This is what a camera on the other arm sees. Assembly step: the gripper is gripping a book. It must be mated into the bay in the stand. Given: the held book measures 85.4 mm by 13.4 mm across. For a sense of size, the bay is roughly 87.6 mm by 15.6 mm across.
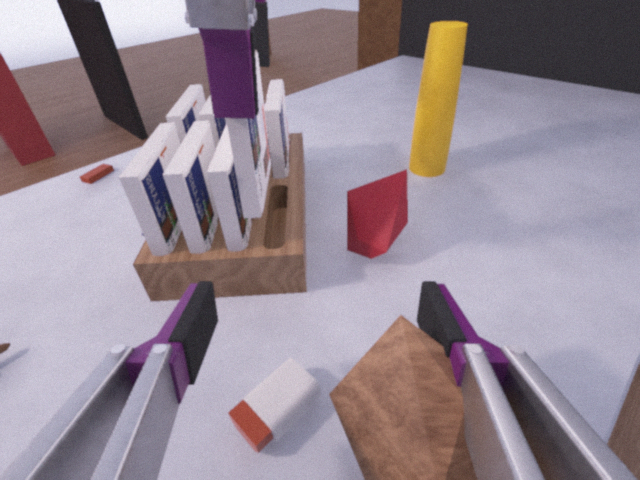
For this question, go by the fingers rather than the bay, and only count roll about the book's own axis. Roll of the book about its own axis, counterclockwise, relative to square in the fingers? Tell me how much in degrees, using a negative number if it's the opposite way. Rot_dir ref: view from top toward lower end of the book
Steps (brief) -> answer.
Across its lower end, its midline runs from [251, 187] to [266, 187]
Square in the fingers, that would run from [251, 187] to [266, 187]
So it's rolled about 0°
Answer: 0
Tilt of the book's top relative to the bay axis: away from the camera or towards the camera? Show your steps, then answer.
Lower end at [258, 187]
50 mm back along its center line: [249, 121]
If it were straight, that would be at [247, 123]
The difference has a component of 1.5 px away from the camera
At about 0.55 px/mm, that's 1.5 / 0.55 = 2.7 mm
Its top leans asin(2.7 / 50) = 3° that way, so its lower end points towards the camera
Answer: away
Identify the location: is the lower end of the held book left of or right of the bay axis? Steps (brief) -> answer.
Lower end at [258, 187], bay at [276, 213]
Gap along the axis ≈ 24.7 mm
Pushed straight in, it lands at [263, 213]
Its miss has a component of 13.3 px left
Scale that way ≈ 1.26 px/mm
Offset = 13.3 / 1.26 = 10.6 mm
Answer: left
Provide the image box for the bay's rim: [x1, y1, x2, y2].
[263, 184, 287, 249]
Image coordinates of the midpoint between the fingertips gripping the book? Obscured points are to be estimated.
[246, 85]
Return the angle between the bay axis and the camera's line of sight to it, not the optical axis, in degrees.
55°
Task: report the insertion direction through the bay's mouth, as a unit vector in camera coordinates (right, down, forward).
[0.05, 0.78, 0.62]
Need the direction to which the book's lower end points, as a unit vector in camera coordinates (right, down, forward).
[0.04, 0.82, 0.58]
